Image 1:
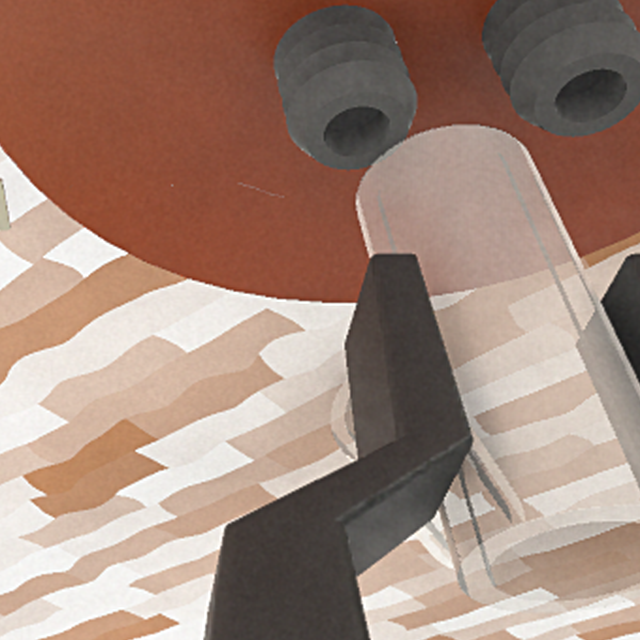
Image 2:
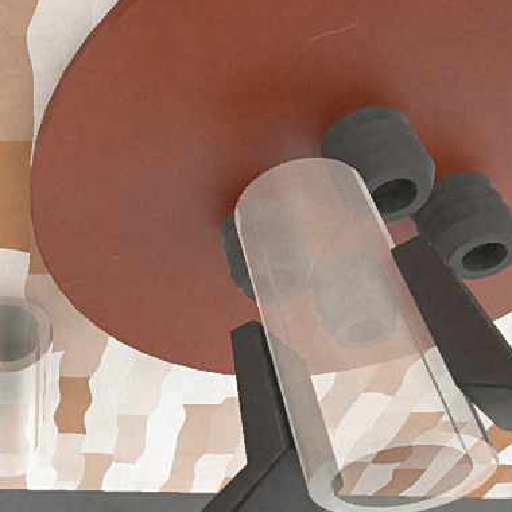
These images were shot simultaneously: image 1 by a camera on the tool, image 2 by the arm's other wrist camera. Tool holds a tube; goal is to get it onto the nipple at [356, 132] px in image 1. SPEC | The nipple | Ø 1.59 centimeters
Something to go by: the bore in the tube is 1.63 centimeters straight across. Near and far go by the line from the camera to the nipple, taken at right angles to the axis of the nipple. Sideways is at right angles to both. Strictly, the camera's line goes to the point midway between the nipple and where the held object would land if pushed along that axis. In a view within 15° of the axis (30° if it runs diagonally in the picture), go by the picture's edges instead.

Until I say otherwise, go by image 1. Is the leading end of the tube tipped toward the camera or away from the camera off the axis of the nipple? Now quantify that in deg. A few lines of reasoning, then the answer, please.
Leading end at (442, 189)
30 mm back along its center line: (515, 386)
If it were straight, that would be at (516, 385)
The difference has a component of 0.3 px away from the camera
At about 5.16 px/mm, that's 0.3 / 5.16 = 0.1 mm
Its rear end leans asin(0.1 / 30) = 0° that way
Final answer: 0 deg
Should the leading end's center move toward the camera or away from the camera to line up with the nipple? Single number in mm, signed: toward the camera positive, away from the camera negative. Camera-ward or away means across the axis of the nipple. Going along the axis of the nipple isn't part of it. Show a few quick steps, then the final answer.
Image 1: leading end at (442, 189), nipple at (356, 132)
Image 2: leading end at (298, 206), nipple at (393, 196)
Let g be the gap along the axis, d the offset away from image 1's camera, and s the offset to the right in image 1
s ≈ 7.5 mm
In image 1 it looks 10.1 mm out along the axis: 0.68 g + 0.73 d - 0.03 s = 10.1
In image 2 it looks -5.0 mm out along the axis: 0.74 g - 0.57 d + 0.37 s = -5.0
Solving: g = 0.2 mm, d = 13.9 mm
Final answer: 13.9
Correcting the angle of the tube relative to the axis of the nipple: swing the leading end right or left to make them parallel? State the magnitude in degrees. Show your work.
Leading end at (442, 189)
30 mm back along its center line: (515, 386)
If it were straight, that would be at (516, 385)
The difference has a component of 0.8 px left
At about 10.1 px/mm, that's 0.8 / 10.1 = 0.1 mm
Its rear end leans asin(0.1 / 30) = 0° that way
Final answer: 0 deg
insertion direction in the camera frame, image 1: [0.00, -0.70, 0.71]
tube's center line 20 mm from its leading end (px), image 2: (331, 294)
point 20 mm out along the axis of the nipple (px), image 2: (439, 284)
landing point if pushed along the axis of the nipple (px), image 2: (298, 206)
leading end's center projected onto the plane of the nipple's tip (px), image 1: (442, 188)
